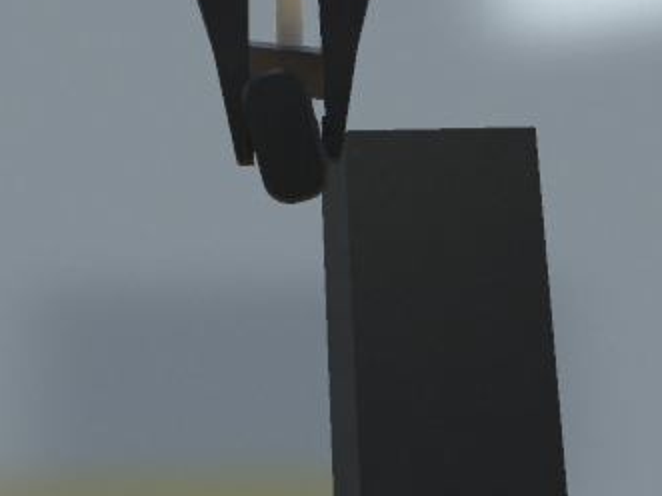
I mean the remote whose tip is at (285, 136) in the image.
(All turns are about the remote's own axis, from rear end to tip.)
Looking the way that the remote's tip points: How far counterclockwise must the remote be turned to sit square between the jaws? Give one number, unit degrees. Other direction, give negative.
13.5
